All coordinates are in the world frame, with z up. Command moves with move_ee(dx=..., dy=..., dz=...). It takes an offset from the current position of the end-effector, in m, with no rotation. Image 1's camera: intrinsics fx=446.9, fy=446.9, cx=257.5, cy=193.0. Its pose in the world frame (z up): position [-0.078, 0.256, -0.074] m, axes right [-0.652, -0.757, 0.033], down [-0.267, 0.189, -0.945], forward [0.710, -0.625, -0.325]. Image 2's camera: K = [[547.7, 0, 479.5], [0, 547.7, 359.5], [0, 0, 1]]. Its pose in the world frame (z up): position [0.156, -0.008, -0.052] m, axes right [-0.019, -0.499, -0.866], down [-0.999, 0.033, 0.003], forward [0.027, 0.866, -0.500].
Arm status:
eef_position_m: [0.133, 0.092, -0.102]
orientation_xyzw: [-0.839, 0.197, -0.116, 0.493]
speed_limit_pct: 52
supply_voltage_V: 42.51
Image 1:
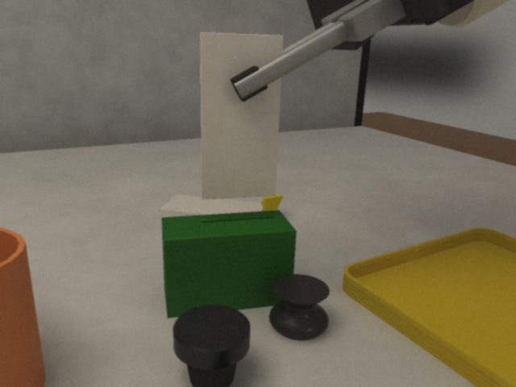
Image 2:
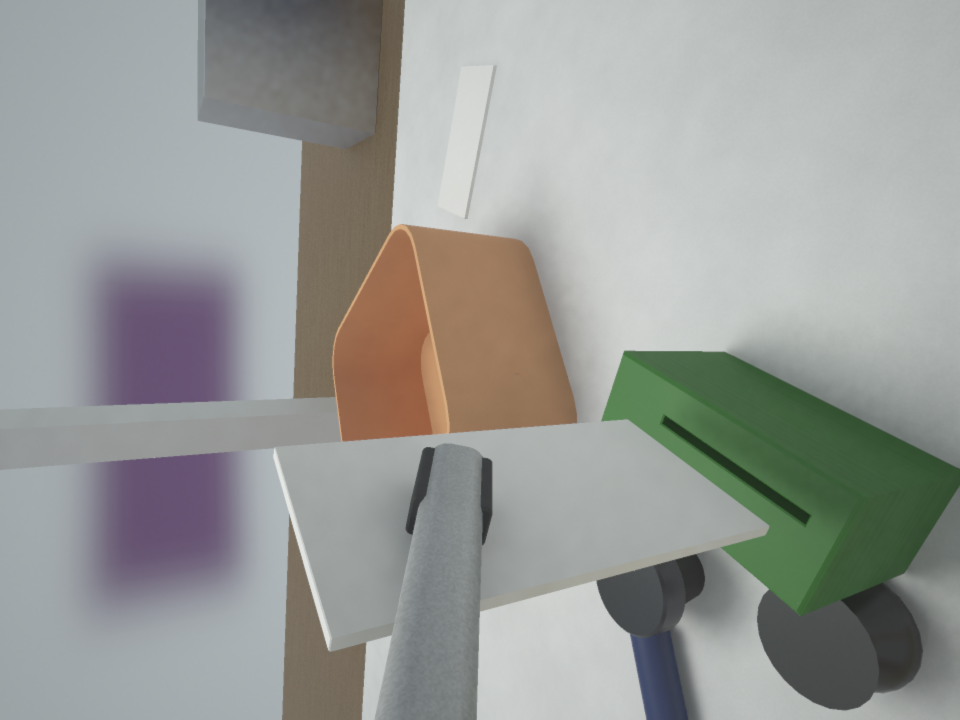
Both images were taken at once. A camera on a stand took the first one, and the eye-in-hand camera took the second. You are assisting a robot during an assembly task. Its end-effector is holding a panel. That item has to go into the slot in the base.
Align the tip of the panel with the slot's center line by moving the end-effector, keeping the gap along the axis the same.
move_ee(dx=0.000, dy=0.000, dz=0.000)
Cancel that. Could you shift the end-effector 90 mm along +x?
move_ee(dx=0.090, dy=0.000, dz=0.000)
